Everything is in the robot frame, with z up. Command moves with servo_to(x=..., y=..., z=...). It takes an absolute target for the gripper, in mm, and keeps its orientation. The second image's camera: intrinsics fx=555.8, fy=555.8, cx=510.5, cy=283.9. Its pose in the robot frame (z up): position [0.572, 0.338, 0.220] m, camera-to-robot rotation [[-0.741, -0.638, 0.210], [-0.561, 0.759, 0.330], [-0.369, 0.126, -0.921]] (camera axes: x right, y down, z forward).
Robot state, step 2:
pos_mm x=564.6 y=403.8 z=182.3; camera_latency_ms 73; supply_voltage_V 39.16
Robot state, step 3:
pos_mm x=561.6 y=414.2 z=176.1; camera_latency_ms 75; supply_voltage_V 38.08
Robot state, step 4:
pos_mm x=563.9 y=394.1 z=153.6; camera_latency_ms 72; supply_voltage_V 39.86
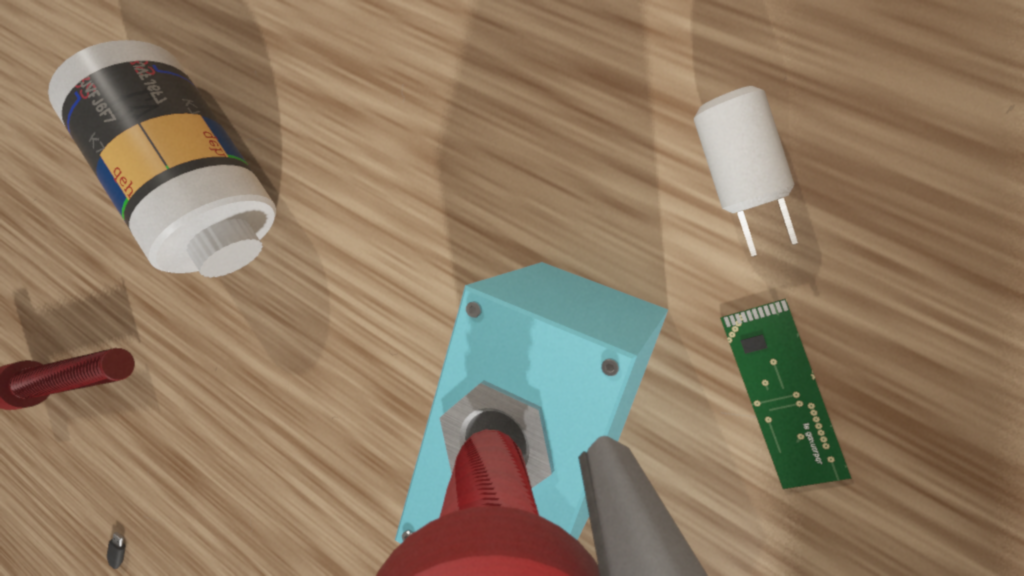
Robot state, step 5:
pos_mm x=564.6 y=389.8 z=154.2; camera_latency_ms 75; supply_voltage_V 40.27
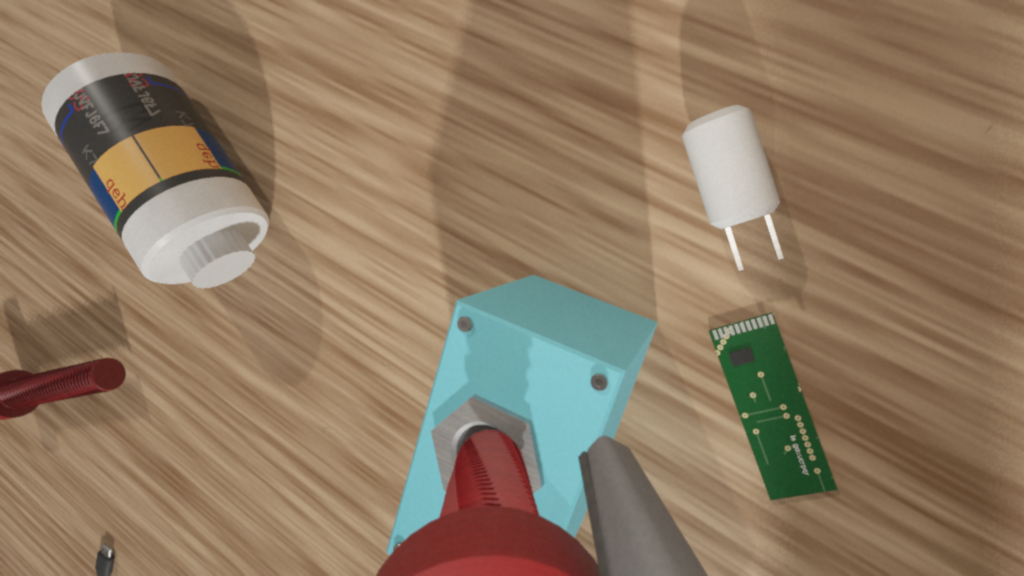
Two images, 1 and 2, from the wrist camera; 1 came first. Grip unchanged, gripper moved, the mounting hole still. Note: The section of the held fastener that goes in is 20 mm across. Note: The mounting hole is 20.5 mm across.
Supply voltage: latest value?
40.27 V
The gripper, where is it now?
x=564.6 y=389.8 z=154.2
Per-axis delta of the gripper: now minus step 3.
x=3.0 y=-24.4 z=-21.9
